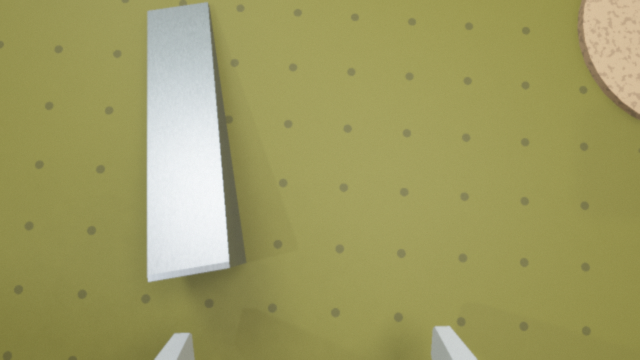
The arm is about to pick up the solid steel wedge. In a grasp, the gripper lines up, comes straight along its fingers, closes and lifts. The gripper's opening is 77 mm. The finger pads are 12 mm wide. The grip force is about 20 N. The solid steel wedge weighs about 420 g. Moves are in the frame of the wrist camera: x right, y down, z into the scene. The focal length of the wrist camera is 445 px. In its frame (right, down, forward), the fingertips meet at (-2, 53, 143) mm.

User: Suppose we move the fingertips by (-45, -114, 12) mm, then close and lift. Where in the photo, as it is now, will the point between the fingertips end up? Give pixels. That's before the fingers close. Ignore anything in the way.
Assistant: (185, 4)

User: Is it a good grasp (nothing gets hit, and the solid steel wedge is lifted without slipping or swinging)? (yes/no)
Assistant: no

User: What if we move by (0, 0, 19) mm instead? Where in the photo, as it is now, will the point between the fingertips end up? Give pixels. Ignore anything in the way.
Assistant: (314, 324)

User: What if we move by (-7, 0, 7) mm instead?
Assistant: (292, 336)

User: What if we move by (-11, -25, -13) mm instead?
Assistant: (273, 274)

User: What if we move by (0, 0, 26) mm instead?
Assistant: (314, 318)

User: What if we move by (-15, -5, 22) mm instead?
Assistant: (274, 308)
